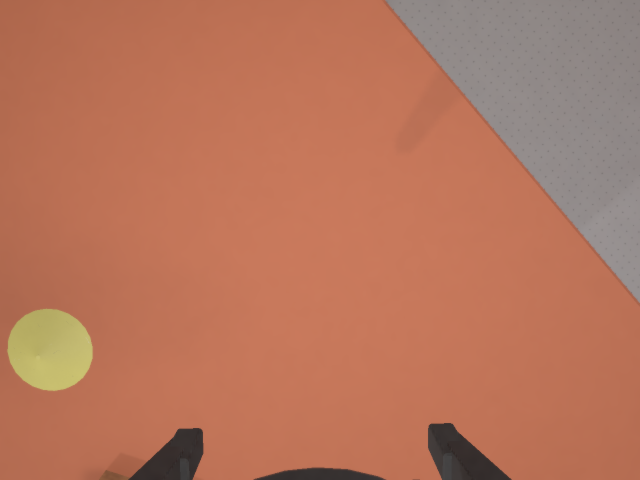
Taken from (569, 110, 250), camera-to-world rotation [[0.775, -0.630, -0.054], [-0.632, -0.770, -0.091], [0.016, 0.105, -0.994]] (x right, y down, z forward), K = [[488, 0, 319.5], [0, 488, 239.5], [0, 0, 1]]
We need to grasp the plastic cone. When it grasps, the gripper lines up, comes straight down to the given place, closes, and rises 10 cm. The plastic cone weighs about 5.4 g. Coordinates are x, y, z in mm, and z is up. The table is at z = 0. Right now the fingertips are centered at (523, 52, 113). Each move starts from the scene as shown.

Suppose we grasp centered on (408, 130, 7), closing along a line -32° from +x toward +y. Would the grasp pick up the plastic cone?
No

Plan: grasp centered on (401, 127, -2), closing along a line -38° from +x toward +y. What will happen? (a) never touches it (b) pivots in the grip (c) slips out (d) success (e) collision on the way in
e

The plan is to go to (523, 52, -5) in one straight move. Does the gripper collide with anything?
Yes.
